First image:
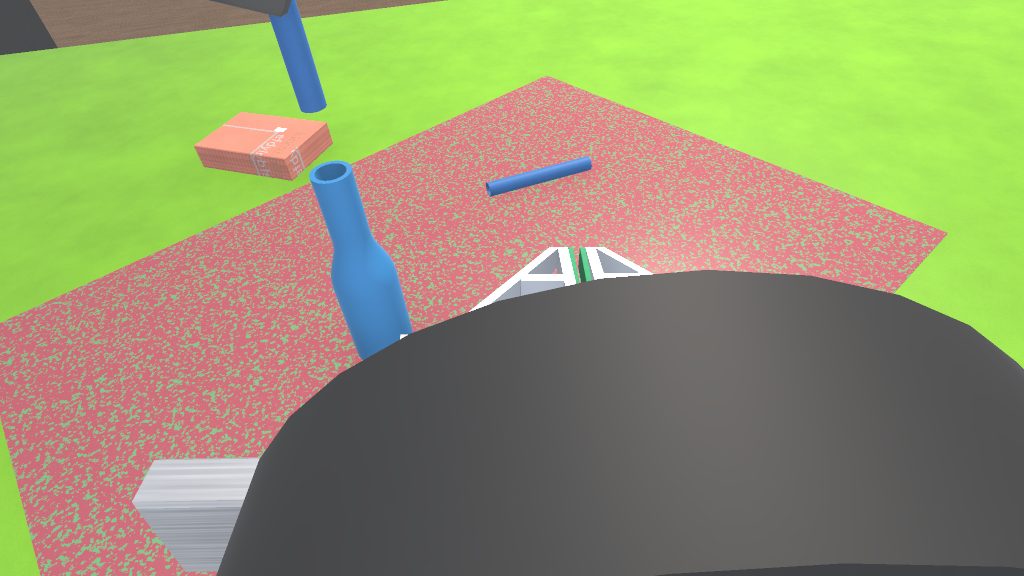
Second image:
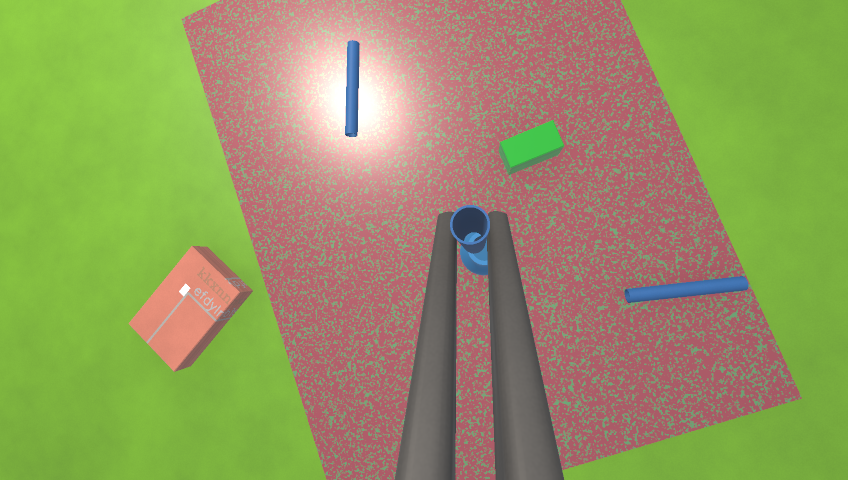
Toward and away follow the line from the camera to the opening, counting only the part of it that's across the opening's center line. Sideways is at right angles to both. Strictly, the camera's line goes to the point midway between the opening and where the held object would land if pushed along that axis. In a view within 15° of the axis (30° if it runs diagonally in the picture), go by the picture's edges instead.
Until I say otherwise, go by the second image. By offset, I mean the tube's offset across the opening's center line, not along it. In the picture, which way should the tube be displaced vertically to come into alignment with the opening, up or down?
Down

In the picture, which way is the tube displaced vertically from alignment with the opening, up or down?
Up

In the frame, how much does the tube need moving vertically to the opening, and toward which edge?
1.3 mm, toward the bottom edge

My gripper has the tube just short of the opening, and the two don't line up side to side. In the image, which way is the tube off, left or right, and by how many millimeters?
Left, 4.7 mm
